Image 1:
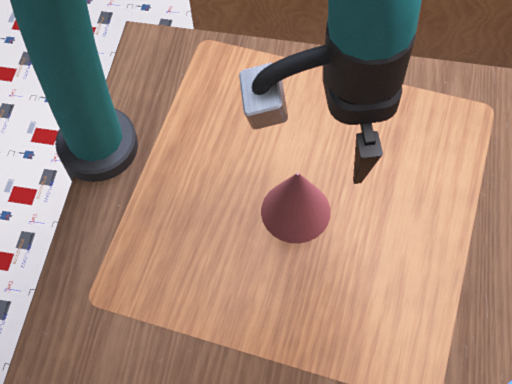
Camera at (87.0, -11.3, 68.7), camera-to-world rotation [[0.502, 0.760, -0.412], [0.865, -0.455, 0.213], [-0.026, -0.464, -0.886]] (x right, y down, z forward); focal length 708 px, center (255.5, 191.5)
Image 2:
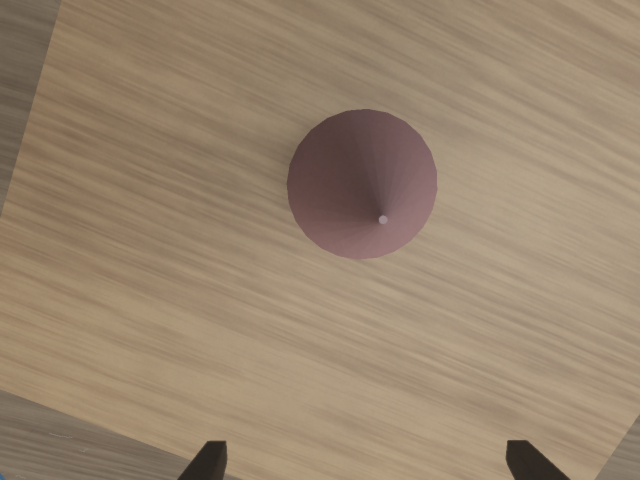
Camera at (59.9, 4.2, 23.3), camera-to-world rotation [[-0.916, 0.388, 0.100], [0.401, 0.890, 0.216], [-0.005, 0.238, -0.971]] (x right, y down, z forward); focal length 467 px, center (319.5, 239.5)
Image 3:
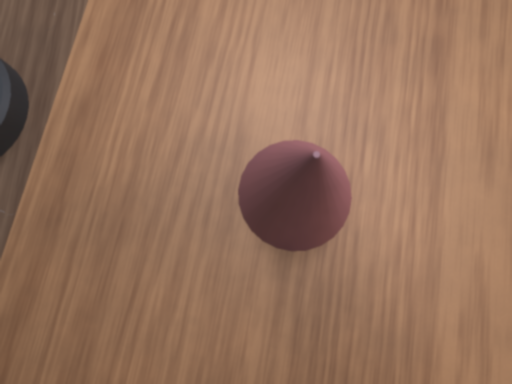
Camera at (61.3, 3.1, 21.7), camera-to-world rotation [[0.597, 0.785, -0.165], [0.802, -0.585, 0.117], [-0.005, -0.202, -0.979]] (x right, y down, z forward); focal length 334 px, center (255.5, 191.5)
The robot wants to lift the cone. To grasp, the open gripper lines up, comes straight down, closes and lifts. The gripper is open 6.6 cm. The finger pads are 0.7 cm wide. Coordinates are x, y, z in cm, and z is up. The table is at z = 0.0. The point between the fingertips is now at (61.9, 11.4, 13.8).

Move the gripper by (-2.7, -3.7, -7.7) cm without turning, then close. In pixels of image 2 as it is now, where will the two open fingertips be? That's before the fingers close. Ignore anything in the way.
(288, 208) and (465, 207)

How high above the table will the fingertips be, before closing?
6.1 cm

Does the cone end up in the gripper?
Yes

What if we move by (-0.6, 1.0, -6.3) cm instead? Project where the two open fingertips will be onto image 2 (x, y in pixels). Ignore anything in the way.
(286, 350) and (463, 349)

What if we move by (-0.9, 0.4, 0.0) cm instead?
(265, 449) and (545, 449)

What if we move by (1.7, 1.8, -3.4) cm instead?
(227, 442) and (434, 441)
